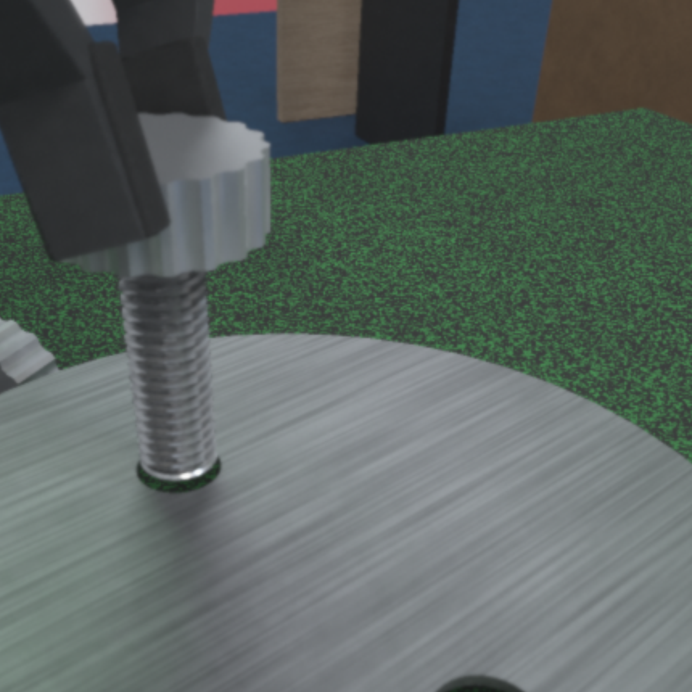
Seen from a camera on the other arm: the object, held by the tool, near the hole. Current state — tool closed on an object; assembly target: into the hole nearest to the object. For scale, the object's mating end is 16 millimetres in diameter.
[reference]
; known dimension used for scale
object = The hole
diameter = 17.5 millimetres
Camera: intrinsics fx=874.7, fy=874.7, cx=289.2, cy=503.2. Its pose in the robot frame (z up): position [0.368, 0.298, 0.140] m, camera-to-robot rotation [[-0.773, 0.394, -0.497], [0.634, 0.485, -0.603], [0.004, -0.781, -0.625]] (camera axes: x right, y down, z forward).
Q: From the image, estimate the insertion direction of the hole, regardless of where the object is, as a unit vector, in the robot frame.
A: [0.00, 0.00, -1.00]
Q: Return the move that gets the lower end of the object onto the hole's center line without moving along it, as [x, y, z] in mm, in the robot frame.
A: [0.1, 0.1, 0.0]
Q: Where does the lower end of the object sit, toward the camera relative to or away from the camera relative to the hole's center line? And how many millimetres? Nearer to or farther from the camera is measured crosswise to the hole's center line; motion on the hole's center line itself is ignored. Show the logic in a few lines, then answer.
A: Tip at [178, 459], hole at [178, 466]
Gap along the axis ≈ 1.8 mm
Pushed straight in, it lands at [179, 466]
Its miss has a component of 0.4 px away from the camera
Scale that way ≈ 2.86 px/mm
Offset = 0.4 / 2.86 = 0.1 mm
So: 0.1 mm away
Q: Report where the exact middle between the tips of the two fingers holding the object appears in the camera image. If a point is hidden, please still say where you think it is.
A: [159, 212]
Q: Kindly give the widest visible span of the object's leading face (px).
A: 71
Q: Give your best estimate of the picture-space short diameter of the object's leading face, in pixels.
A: 41
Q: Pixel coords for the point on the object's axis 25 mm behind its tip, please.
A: [168, 350]
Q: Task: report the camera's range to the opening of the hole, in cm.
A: 18.1 cm
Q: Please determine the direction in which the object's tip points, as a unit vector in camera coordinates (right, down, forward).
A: [-0.01, 0.78, 0.62]
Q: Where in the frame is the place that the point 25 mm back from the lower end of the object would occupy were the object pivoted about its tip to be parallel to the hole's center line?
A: [168, 350]
